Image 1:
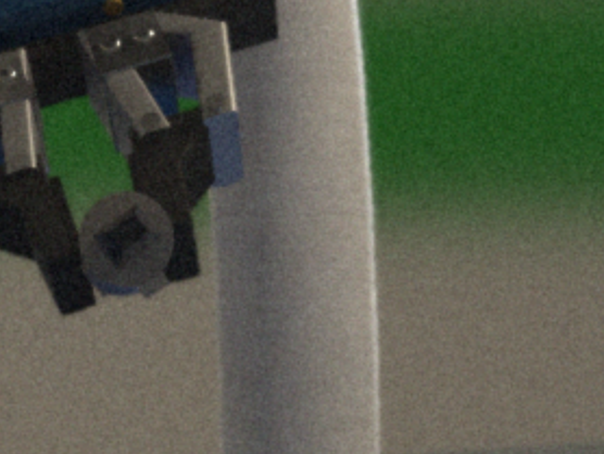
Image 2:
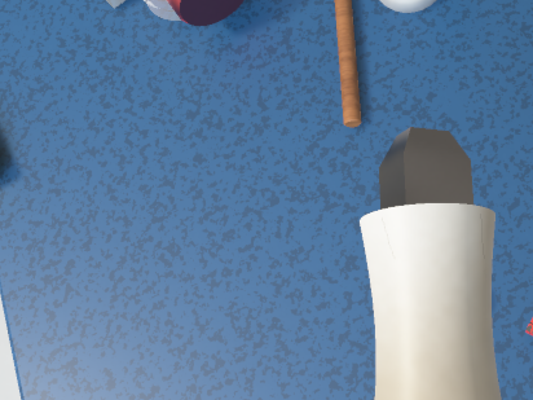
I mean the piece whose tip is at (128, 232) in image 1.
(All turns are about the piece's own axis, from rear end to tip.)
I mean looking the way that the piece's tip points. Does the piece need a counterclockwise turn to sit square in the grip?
Yes
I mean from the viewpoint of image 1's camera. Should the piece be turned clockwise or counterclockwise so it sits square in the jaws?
Clockwise
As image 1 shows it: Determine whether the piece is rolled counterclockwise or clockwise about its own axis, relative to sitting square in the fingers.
Counterclockwise
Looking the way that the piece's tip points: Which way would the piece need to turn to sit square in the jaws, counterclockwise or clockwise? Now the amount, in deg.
Counterclockwise, 21°
